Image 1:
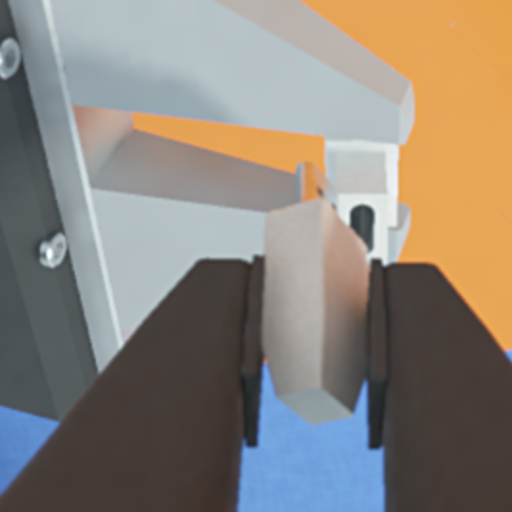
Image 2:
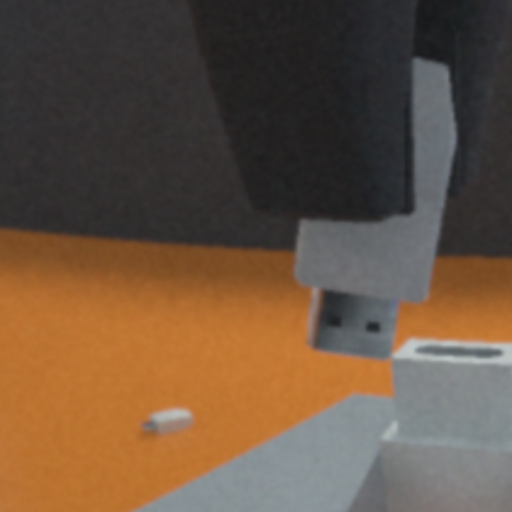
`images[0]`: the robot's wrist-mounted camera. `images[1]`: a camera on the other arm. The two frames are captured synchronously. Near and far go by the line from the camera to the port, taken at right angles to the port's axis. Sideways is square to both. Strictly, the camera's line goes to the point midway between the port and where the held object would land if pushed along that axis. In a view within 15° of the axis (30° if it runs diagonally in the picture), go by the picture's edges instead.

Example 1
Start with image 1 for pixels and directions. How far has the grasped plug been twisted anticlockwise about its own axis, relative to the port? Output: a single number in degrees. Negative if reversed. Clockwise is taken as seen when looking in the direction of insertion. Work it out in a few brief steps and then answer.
Across its tip, its midline runs from (308, 181) to (327, 176)
Matched to the port, that would run from (307, 179) to (328, 179)
So it's rolled about 25° anticlockwise
Answer: 25
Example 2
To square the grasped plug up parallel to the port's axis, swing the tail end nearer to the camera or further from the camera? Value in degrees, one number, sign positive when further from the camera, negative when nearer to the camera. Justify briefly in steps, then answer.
If it were straight, the grasped plug would be seen about 42° from end-on
It's seen about 55° from end-on
Its tail end leans 55 - 42 = 13° further from the camera, so its tip points nearer to the camera
Answer: -13
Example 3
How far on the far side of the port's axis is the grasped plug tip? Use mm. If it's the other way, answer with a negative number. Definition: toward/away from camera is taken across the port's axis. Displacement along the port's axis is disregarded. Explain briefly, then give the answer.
Image 1: tip at (317, 179), port at (362, 229)
Image 2: tip at (348, 352), port at (458, 351)
Let g be the gap along the axis, d the offset away from image 1's camera, and s the offset to the right in image 1
s ≈ -5.4 mm
In image 1 it looks -6.1 mm out along the axis: 0.71 g + 0.71 d + 0.02 s = -6.1
In image 2 it looks 0.1 mm out along the axis: 0.95 g - 0.09 d + 0.29 s = 0.1
Solving: g = 0.9 mm, d = -9.3 mm
Answer: -9.3
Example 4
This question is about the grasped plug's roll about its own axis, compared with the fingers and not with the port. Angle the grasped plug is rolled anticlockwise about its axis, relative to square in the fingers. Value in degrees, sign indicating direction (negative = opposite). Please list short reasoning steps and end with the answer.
Across its tip, its midline runs from (308, 181) to (327, 176)
Square in the fingers, that would run from (307, 179) to (328, 179)
So it's rolled about 27° anticlockwise
Answer: 27
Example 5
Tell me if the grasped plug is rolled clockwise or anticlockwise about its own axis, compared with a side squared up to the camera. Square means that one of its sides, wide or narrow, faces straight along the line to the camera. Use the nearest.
anticlockwise
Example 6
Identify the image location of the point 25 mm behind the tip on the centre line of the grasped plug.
(315, 377)
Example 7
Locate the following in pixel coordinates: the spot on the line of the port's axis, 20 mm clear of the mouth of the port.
(364, 359)
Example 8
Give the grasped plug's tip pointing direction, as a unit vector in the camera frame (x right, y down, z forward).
[-0.01, -0.78, 0.63]
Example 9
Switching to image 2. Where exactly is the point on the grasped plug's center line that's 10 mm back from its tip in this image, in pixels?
(363, 251)
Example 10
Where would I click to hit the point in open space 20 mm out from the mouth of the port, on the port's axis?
(450, 147)
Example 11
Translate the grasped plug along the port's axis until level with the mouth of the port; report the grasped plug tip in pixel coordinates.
(349, 361)
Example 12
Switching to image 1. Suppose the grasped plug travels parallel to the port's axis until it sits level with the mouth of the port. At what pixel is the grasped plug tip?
(317, 173)
